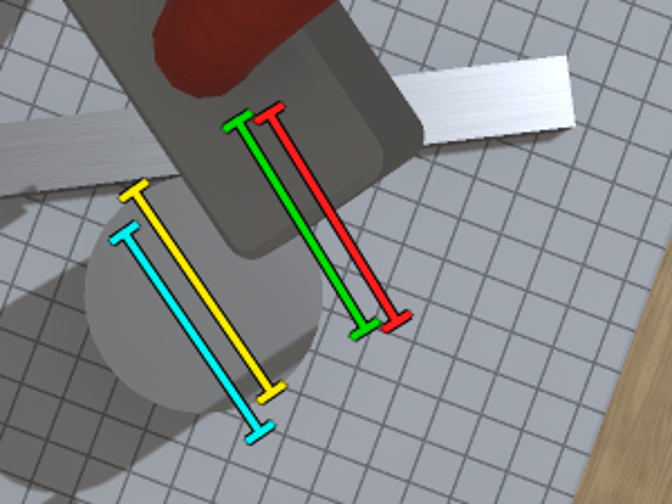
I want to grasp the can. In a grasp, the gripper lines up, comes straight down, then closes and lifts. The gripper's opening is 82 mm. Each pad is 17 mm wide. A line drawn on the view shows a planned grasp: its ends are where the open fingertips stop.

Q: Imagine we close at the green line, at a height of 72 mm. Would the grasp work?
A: No
